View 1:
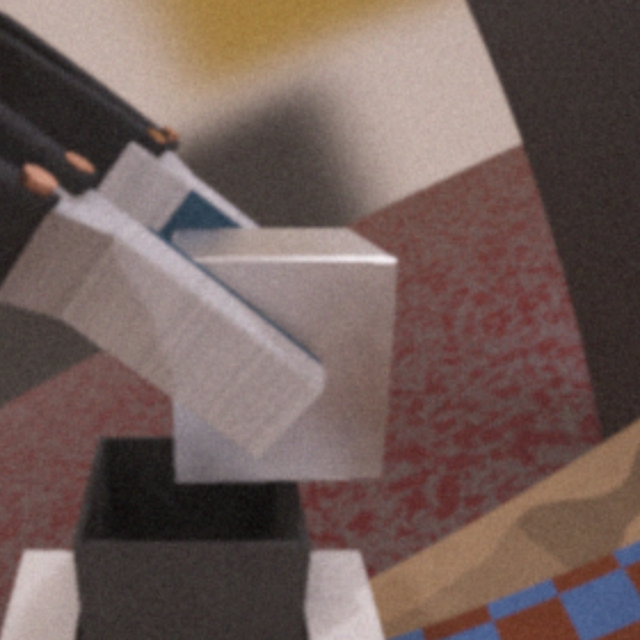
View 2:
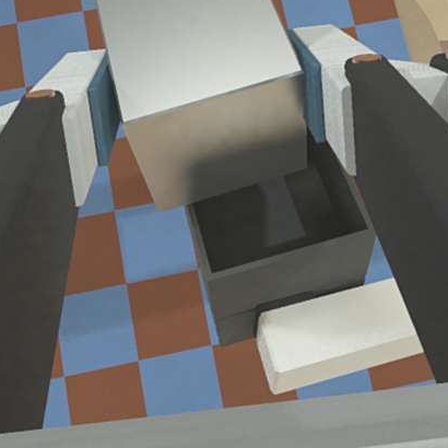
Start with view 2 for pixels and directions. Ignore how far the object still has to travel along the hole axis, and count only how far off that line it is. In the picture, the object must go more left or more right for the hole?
More right
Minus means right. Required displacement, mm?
-11.4 mm
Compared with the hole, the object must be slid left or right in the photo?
Right
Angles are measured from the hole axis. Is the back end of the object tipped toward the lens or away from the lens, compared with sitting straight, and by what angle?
Toward the lens, 2°
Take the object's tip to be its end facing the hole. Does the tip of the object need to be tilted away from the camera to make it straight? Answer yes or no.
no
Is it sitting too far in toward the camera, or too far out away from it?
Too far out away from it
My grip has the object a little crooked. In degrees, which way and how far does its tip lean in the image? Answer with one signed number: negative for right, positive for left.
-3°
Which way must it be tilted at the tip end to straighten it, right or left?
left
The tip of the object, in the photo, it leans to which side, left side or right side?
right
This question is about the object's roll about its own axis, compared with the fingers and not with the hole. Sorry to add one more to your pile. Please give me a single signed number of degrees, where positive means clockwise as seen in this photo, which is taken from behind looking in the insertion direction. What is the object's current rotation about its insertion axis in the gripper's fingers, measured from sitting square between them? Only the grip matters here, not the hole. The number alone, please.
-9
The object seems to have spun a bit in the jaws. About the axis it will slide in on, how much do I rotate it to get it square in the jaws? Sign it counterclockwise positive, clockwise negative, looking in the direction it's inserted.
-9°
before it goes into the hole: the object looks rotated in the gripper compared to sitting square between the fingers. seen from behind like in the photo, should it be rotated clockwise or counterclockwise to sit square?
clockwise
